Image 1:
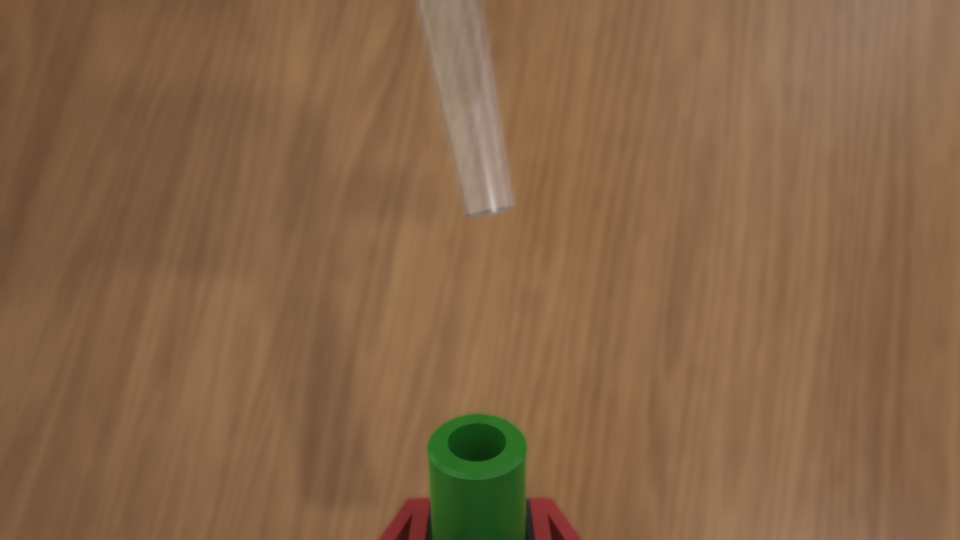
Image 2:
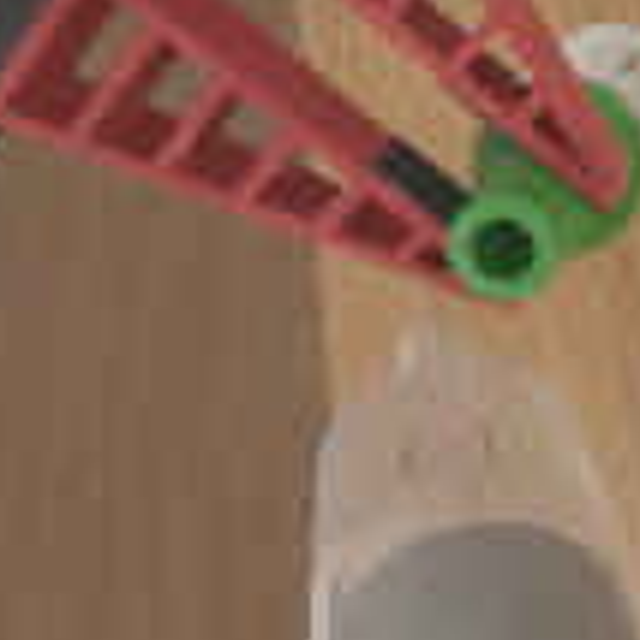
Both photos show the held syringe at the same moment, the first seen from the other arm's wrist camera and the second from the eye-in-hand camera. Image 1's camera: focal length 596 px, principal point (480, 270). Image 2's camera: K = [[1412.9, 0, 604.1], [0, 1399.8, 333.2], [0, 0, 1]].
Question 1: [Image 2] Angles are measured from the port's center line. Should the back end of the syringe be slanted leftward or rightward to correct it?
It should be slanted leftward.
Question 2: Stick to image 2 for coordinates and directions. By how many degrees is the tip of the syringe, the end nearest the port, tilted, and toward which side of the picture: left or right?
16° to the left
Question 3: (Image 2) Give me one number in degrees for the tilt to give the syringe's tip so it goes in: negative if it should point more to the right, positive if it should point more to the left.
-16°
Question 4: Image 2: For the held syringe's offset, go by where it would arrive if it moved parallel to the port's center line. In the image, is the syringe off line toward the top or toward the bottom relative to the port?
Toward the bottom
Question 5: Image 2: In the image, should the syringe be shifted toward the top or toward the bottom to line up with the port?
Toward the top
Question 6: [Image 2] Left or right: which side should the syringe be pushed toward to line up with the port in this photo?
right
